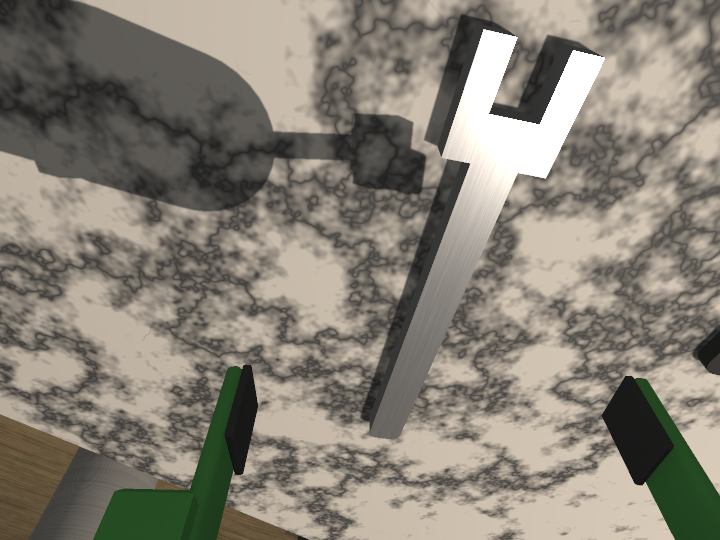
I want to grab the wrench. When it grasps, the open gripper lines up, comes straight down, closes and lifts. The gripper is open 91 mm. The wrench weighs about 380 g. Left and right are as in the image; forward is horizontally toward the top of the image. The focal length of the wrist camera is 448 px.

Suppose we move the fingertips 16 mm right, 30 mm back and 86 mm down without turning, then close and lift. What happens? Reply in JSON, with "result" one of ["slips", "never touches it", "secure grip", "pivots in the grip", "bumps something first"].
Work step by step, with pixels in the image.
Open fingertips: (338, 271) and (541, 278)
Their height above the table: 4 mm
Way in: clear.
The fingers overlap it by 7 mm from their tips.
Width at the pads: 20 mm
Once gripped, the pads press on it head-on.
Weight: about 380 g
Center of mass: (443, 279), 1 mm horizontally from the middle of where it's gripped
The pads can hold that.
Answer: {"result": "secure grip"}
